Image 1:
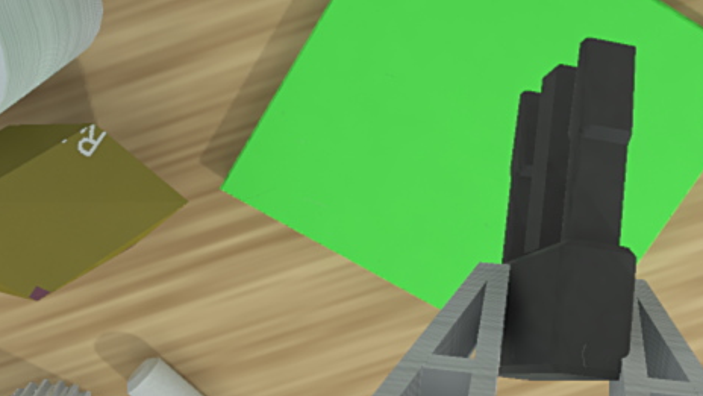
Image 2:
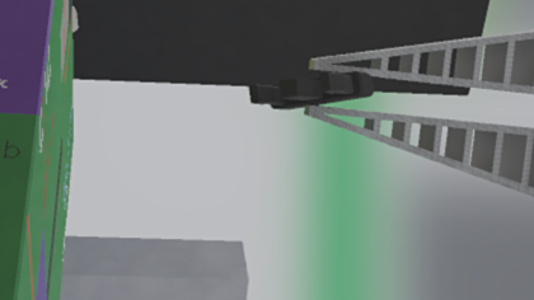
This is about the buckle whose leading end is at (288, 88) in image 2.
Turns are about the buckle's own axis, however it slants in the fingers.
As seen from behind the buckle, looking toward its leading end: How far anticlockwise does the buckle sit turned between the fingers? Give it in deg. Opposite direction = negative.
-15.0
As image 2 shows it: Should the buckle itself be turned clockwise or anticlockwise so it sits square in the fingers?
clockwise
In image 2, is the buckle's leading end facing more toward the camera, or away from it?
toward
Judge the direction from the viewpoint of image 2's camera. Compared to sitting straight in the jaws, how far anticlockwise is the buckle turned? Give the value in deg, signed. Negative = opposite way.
15.0
